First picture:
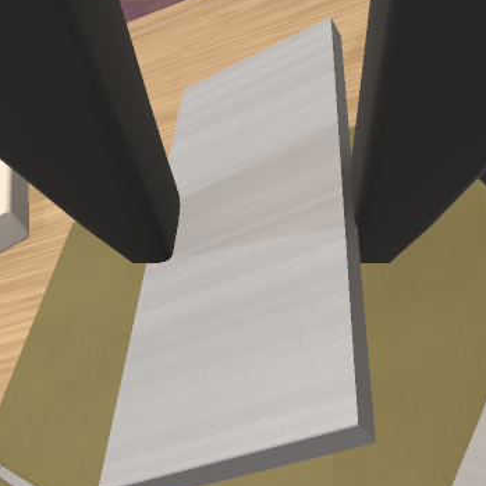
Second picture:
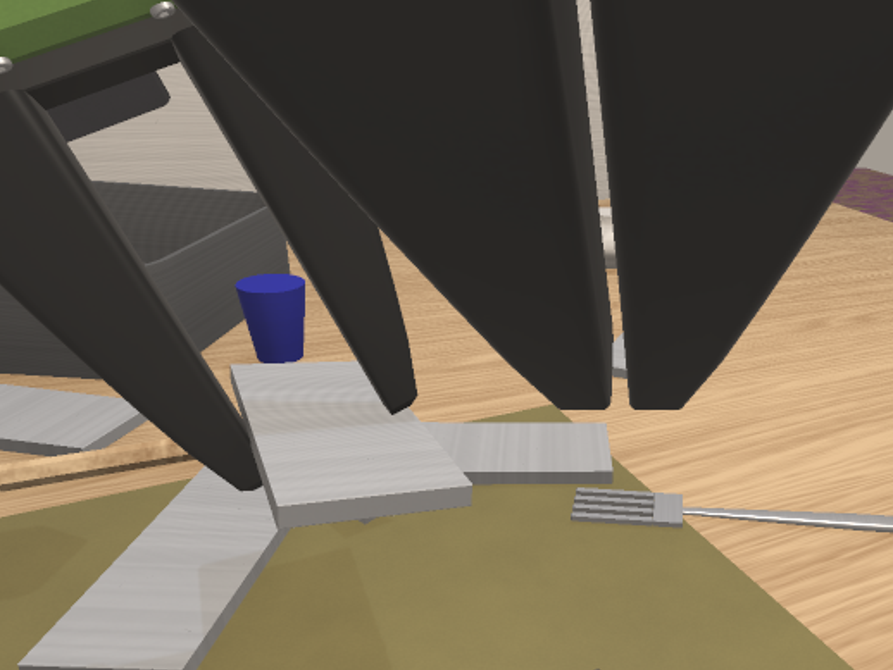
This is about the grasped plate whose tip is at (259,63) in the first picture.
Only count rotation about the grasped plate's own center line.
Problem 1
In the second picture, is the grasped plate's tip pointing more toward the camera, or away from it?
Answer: toward

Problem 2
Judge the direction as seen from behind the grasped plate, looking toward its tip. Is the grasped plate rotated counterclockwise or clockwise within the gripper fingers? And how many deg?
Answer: counterclockwise, 28°
